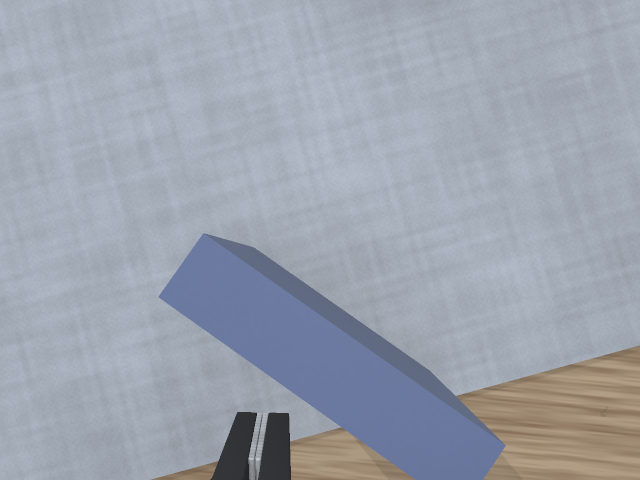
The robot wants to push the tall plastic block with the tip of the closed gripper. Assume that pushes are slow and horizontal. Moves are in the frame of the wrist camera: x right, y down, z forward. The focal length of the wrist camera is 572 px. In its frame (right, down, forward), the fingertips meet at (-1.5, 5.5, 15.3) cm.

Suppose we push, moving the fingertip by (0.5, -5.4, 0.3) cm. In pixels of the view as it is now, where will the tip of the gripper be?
(283, 241)

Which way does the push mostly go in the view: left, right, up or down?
up

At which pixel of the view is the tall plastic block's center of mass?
(329, 343)

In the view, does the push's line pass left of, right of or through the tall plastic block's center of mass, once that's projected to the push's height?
Left of it

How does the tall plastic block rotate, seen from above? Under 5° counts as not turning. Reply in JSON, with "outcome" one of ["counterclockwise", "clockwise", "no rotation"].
{"outcome": "clockwise"}

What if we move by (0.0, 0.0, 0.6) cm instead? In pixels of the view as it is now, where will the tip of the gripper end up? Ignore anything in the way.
(265, 437)
